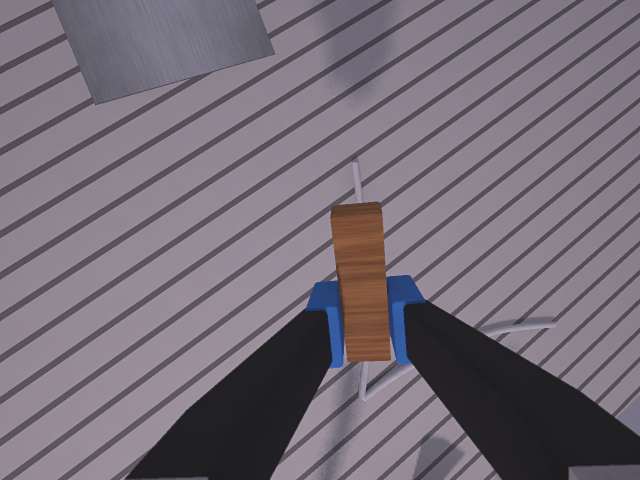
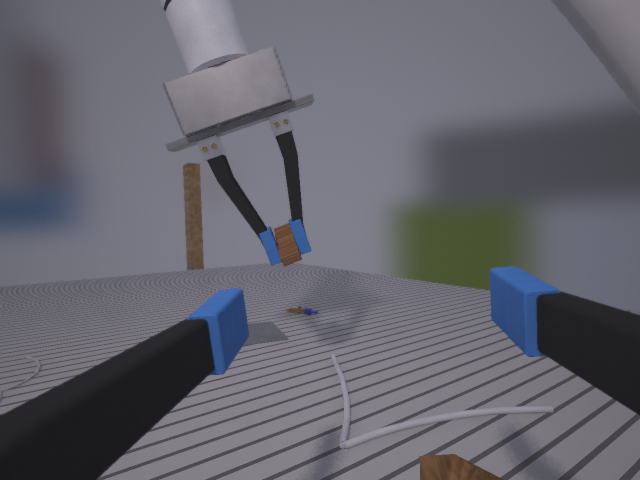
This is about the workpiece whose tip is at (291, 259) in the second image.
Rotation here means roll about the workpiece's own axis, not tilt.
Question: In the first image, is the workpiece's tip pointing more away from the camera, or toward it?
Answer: away
